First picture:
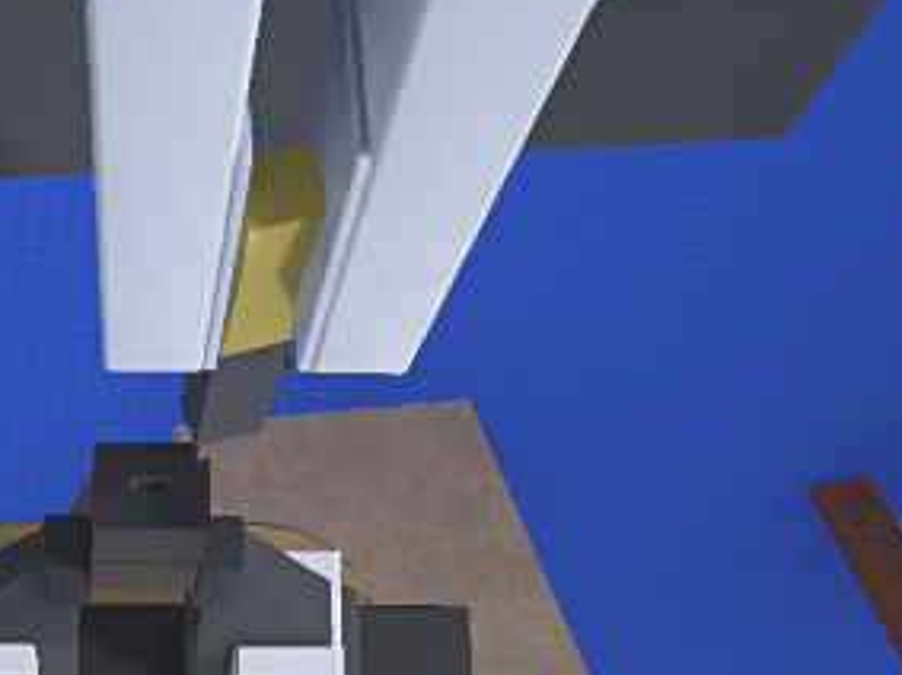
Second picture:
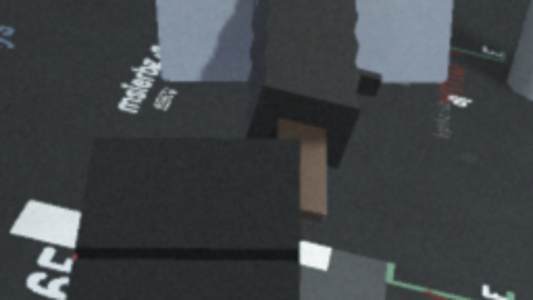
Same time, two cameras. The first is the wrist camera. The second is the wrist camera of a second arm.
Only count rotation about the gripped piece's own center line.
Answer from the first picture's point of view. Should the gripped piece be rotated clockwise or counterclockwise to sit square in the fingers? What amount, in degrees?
16° clockwise

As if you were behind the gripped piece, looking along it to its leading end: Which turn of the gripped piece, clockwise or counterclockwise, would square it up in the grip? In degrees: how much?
16° clockwise

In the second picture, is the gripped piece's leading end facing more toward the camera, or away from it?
Toward
